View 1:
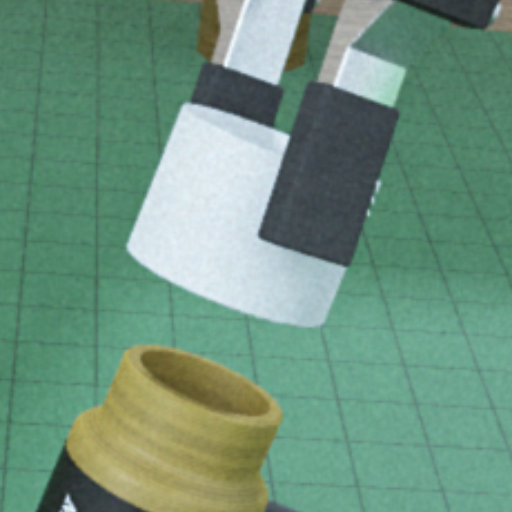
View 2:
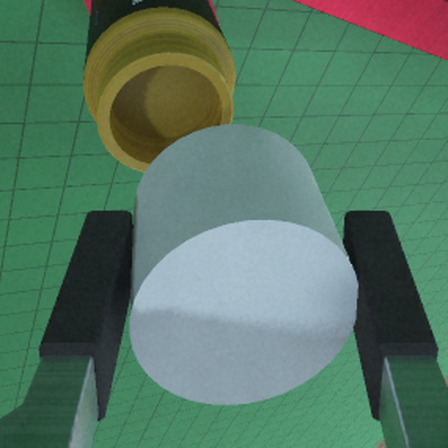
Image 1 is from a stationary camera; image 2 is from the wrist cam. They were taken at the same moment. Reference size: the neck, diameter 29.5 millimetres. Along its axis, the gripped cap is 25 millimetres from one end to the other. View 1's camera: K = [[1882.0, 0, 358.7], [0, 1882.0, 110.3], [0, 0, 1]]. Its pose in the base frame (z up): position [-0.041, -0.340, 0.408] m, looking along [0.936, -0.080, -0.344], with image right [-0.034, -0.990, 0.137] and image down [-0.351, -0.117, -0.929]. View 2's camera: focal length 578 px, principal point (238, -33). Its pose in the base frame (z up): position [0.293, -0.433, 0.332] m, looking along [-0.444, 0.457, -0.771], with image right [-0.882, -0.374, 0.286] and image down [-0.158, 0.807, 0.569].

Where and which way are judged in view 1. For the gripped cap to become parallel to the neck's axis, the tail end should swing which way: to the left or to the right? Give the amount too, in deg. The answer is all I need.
1 degree right
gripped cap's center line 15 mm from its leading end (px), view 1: (259, 200)
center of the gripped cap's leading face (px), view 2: (226, 204)
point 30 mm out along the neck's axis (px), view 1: (272, 224)
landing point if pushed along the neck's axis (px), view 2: (209, 143)
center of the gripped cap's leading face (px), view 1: (225, 284)
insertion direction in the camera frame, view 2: [-0.20, -0.29, 0.94]
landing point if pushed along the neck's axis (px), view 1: (178, 393)
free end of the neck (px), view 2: (166, 116)

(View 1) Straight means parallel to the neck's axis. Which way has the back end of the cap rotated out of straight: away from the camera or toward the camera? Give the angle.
Away from the camera, 3°

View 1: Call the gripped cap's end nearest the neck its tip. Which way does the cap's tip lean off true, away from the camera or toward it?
Toward

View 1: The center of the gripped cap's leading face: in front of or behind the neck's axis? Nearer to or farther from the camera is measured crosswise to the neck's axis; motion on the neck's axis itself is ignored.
in front
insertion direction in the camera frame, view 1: [-0.39, 0.91, 0.12]
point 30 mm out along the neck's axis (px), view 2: (182, 211)
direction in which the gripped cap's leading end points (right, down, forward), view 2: [-0.15, -0.28, 0.95]
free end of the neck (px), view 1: (205, 382)

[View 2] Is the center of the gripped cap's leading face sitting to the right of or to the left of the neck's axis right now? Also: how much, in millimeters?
7.8 mm right

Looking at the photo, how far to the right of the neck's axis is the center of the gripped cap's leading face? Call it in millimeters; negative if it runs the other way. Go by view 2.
7.8

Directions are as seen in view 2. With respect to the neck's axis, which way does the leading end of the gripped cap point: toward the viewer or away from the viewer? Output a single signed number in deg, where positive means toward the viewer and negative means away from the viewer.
-1

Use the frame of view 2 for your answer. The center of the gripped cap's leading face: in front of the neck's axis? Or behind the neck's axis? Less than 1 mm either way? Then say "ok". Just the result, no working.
behind

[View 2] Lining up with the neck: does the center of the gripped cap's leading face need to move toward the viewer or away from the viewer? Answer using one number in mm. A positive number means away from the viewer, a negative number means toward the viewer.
-9.5
